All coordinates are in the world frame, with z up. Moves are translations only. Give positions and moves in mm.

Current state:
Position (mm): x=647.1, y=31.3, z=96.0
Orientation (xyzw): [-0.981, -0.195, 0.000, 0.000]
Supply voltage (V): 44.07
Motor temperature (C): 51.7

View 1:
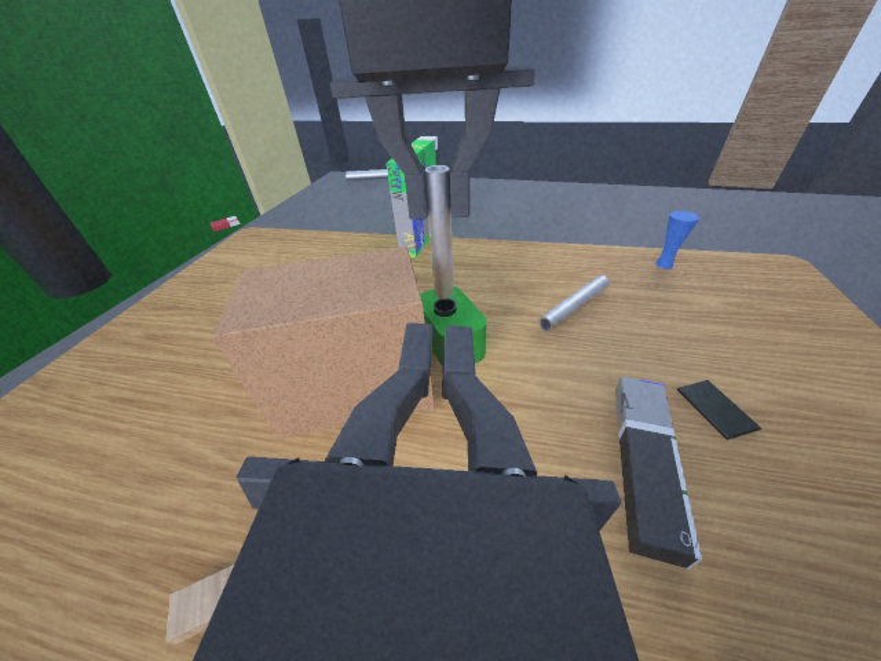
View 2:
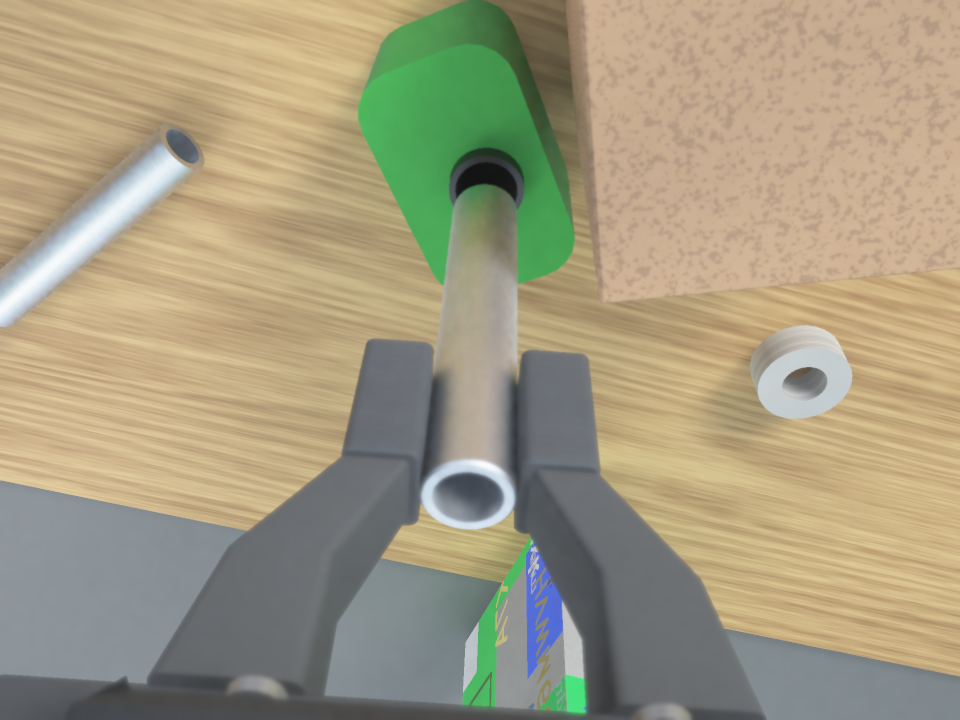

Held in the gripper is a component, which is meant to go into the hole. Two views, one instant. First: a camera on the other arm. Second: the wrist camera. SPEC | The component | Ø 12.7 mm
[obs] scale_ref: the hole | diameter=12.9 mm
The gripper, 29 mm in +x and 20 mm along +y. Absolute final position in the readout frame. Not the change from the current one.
x=676.1, y=51.3, z=96.0
